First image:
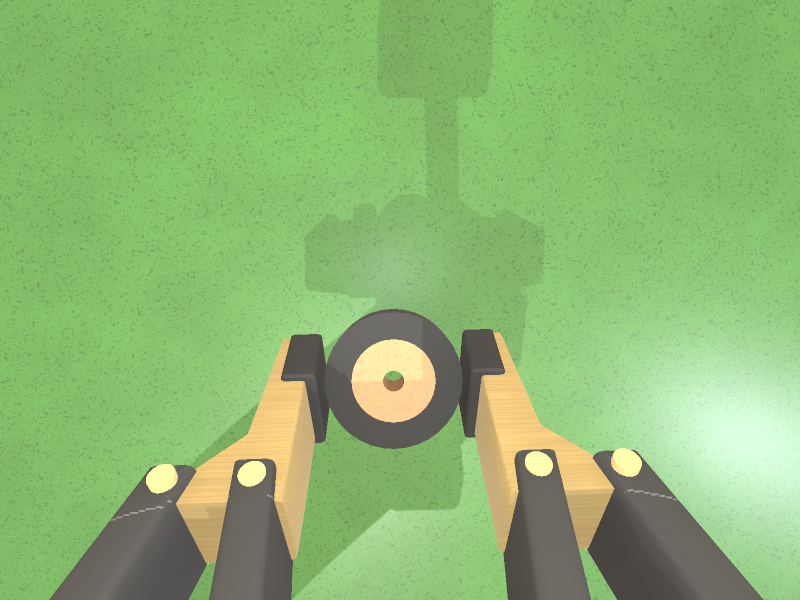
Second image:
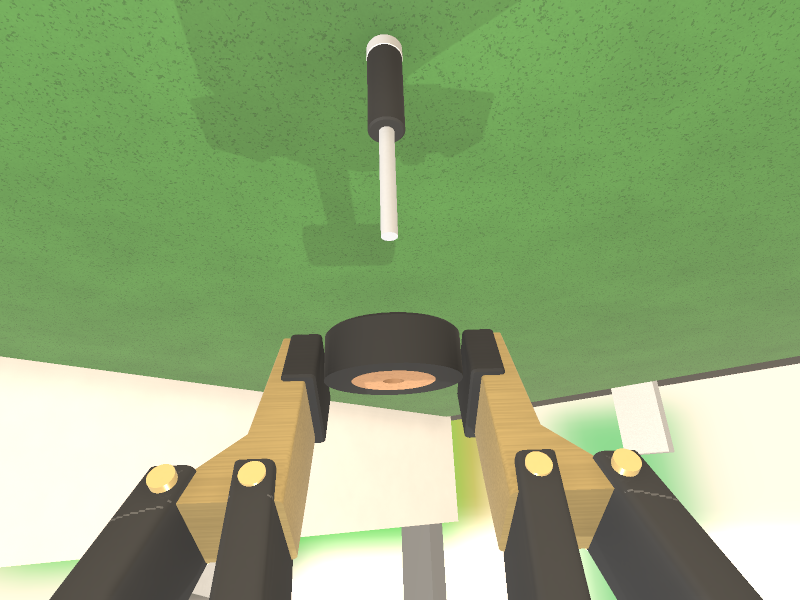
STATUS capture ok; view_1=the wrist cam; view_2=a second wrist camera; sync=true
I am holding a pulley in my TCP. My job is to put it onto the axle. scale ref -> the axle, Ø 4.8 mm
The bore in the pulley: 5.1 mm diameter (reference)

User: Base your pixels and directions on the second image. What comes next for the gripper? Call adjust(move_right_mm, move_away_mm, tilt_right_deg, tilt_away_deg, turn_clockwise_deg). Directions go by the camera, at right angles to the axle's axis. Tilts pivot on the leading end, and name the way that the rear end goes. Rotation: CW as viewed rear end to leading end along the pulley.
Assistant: adjust(0.0, 0.1, 0, 0, 0)
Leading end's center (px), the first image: (393, 371)
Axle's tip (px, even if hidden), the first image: (392, 352)
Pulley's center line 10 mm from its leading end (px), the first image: (393, 379)
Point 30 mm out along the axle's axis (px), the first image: (393, 371)
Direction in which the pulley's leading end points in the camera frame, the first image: [-0.02, -0.05, 1.00]
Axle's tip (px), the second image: (389, 236)
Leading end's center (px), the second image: (392, 335)
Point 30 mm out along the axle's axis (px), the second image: (392, 340)
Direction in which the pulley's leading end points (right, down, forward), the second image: [-0.03, -0.92, 0.39]
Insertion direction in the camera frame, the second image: [-0.03, -0.92, 0.39]
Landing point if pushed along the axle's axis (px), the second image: (389, 236)
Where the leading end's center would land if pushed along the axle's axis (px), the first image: (392, 352)
